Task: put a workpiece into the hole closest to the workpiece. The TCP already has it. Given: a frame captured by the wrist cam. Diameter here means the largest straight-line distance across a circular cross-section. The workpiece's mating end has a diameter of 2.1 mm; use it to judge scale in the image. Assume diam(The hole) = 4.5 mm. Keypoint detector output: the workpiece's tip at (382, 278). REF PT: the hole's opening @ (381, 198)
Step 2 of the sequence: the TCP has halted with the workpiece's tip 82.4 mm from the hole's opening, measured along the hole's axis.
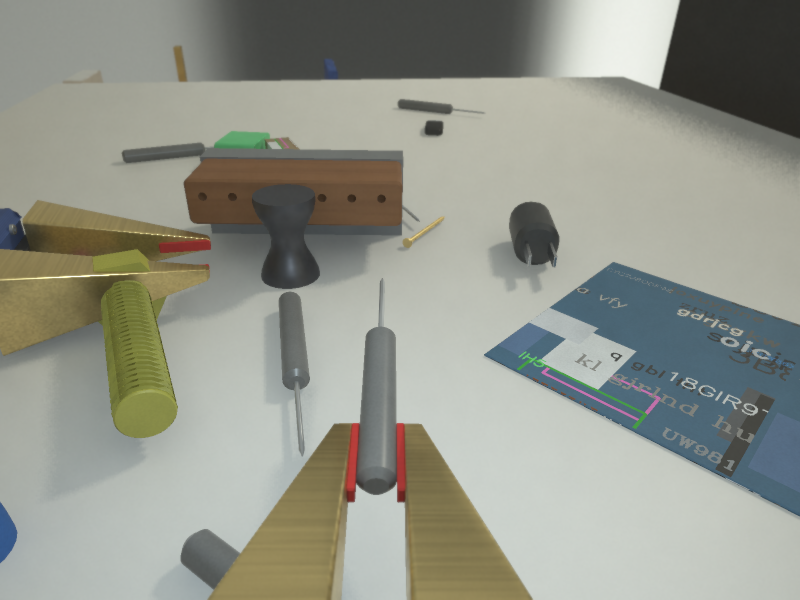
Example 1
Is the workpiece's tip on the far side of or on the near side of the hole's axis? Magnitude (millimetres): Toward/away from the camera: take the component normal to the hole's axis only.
far side, 2.1 mm

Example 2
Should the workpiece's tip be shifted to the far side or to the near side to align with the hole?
near side

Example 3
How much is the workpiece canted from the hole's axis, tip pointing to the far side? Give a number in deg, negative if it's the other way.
-2

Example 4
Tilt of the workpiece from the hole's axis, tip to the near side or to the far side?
near side

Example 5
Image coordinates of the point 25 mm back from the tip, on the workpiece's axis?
(381, 313)

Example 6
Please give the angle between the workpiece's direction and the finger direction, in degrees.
4°

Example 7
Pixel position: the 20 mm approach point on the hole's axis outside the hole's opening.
(380, 213)

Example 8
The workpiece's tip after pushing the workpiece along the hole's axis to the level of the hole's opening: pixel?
(384, 202)
